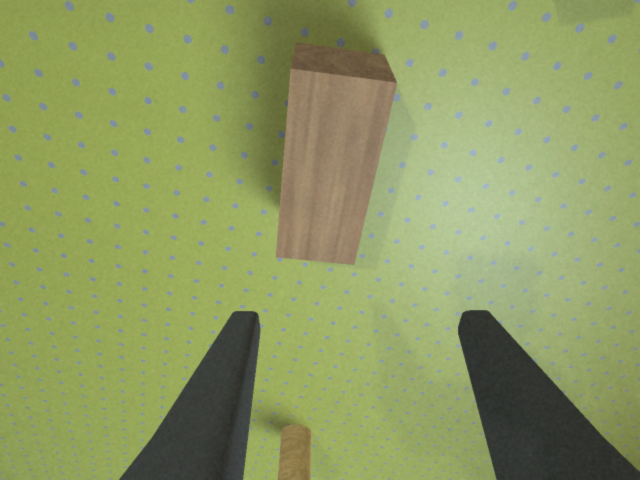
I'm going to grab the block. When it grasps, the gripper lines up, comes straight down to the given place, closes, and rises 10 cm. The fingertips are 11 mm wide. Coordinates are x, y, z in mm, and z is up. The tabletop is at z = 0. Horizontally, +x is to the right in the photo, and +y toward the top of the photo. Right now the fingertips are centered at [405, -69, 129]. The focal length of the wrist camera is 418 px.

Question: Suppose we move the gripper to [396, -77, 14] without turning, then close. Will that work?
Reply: Yes

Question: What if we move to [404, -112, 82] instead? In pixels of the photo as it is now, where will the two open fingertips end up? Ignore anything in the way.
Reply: [278, 304] and [407, 303]

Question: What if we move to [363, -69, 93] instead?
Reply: [148, 241] and [309, 240]
